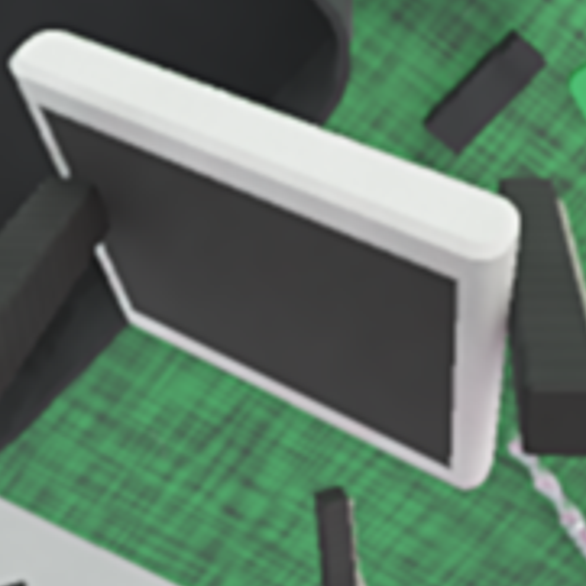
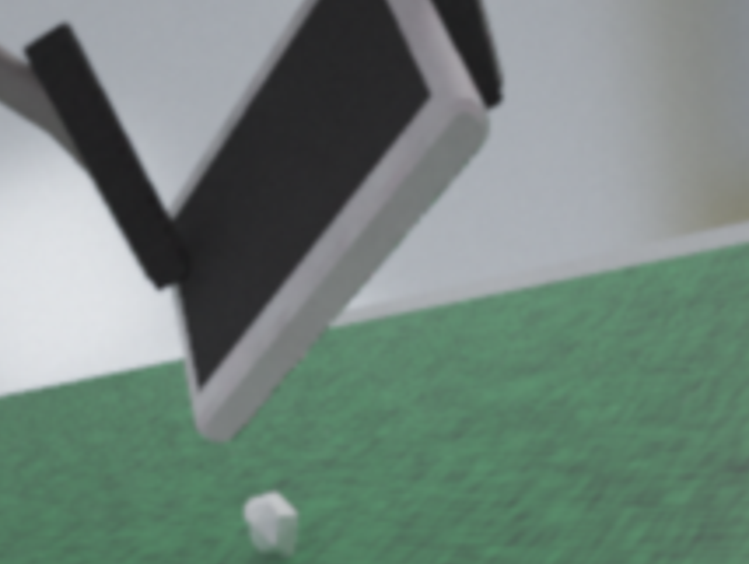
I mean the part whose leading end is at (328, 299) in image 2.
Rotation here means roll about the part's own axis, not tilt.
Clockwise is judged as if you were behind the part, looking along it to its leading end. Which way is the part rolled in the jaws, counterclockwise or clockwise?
Clockwise
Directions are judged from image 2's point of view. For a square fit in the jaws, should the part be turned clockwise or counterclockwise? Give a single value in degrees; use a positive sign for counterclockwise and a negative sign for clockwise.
-26
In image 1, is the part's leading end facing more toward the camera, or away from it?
Away
